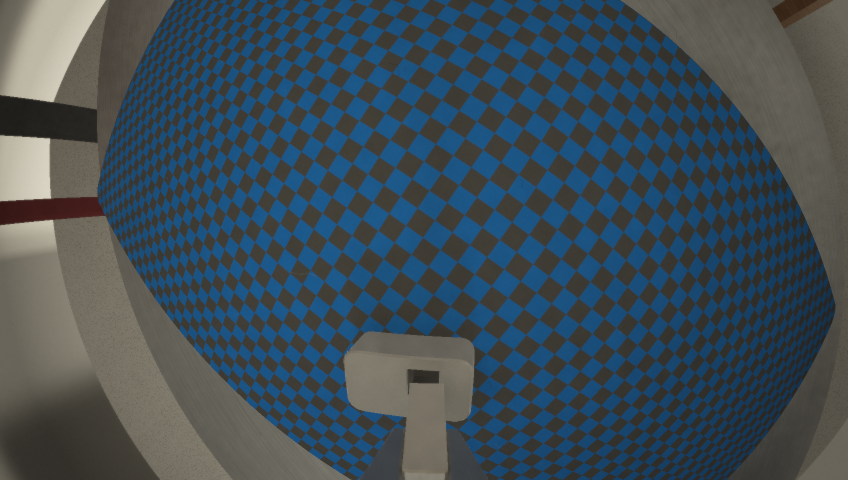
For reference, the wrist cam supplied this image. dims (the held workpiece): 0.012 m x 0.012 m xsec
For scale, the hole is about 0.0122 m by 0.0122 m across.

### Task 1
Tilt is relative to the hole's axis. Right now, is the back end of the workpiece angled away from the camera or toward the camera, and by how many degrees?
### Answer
Away from the camera, 6 degrees

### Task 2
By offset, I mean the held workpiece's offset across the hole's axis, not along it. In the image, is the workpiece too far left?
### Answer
No

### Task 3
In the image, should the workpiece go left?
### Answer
Yes

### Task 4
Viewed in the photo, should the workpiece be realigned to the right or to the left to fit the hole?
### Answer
Left

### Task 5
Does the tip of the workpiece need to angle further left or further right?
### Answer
Further right

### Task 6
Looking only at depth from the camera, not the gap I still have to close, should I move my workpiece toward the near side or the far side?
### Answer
Toward the far side.

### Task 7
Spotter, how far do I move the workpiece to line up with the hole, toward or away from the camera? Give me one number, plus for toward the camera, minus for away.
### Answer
-1.1 mm
